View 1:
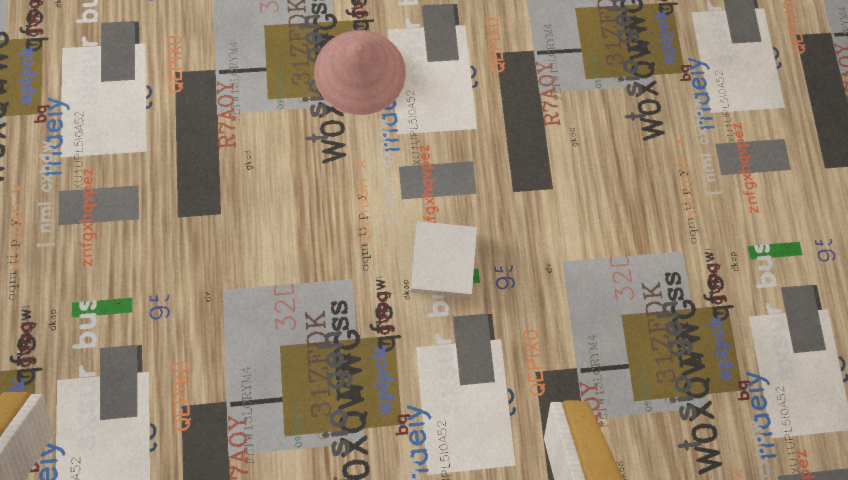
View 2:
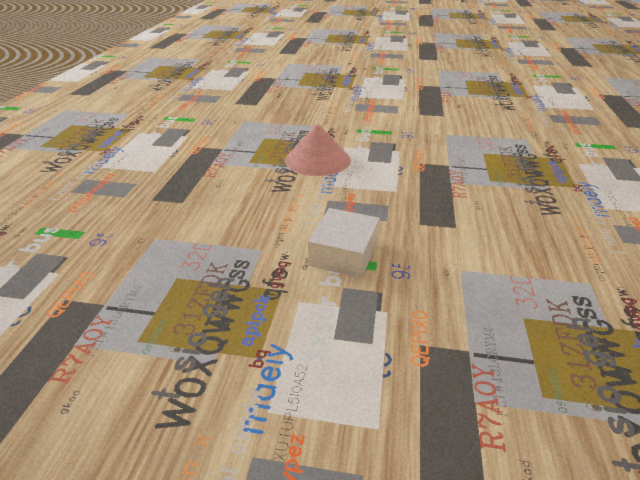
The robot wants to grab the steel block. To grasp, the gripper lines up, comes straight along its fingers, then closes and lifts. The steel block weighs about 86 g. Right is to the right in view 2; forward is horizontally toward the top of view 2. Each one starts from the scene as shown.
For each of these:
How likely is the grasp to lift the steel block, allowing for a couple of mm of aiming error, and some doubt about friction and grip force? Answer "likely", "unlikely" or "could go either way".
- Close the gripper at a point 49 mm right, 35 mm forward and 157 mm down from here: likely
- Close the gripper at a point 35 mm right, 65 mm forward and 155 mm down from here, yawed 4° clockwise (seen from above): could go either way
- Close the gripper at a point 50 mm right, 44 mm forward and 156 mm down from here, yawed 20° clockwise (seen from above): likely
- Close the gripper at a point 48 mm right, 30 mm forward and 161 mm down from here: likely
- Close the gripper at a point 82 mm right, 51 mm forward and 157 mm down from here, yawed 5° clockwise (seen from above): unlikely
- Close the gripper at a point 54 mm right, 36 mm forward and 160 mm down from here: likely
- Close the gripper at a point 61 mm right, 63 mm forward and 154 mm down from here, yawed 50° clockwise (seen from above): unlikely
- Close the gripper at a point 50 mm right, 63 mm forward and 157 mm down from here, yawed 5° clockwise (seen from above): likely
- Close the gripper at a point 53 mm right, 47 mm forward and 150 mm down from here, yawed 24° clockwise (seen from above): unlikely
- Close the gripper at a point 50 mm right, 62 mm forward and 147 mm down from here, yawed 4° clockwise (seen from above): unlikely
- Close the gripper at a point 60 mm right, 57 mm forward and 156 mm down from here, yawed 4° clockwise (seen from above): likely
